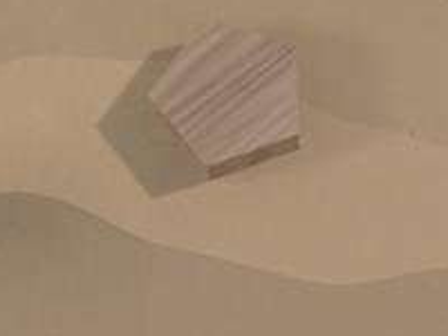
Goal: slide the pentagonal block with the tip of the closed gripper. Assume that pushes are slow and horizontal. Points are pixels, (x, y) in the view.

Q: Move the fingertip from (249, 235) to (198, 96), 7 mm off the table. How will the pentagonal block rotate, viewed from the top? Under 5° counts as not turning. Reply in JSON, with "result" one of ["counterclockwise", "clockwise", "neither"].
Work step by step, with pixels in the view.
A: In the view, it goes mostly up.
The center of mass is at (231, 99).
The push's line passes left of the center of mass.
Pushing up, left of the center of mass, turns it clockwise.
Answer: {"result": "clockwise"}
